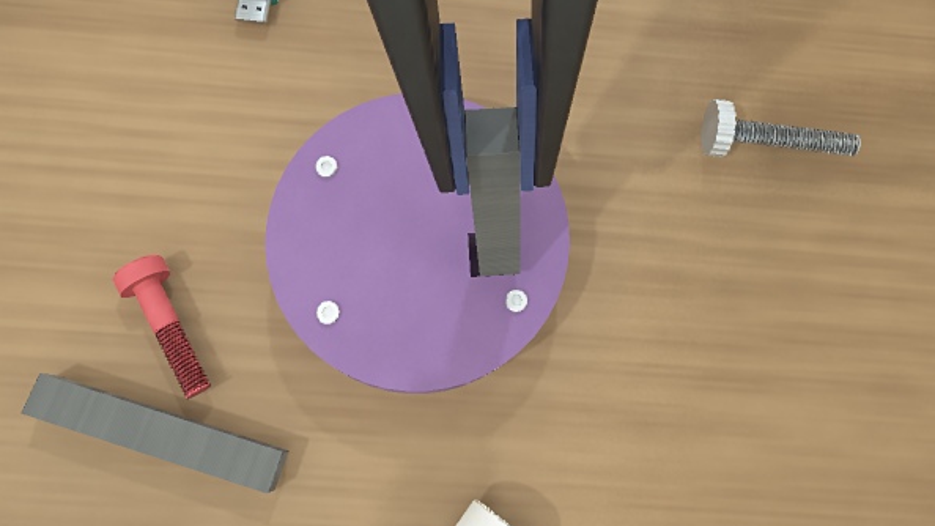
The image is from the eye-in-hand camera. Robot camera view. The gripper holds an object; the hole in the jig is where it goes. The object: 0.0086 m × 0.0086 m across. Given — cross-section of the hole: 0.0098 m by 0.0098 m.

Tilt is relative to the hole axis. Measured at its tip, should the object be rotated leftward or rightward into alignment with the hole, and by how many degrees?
Leftward, 6°

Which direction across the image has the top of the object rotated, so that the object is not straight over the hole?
Left

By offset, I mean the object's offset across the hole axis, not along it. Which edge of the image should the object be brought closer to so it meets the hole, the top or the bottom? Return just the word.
top

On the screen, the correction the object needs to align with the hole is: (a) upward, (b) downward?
(a) upward

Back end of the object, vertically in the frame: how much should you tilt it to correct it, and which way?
11°, down

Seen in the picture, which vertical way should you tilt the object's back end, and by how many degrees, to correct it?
Down, 11°

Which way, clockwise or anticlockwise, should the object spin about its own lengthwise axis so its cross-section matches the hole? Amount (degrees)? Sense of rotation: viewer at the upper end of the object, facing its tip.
2° anticlockwise
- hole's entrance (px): (491, 253)
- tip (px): (499, 256)
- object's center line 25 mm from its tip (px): (496, 208)
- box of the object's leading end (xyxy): [478, 237, 520, 276]
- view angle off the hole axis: 12°
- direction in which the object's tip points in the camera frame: [0.02, 0.49, 0.87]

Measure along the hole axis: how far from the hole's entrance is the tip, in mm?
Hard to tell from nearly end-on: probably 0 to 7 mm. A side view would settle it.
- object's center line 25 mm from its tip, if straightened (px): (510, 232)
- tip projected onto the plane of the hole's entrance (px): (497, 260)
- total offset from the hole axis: 2.0 mm
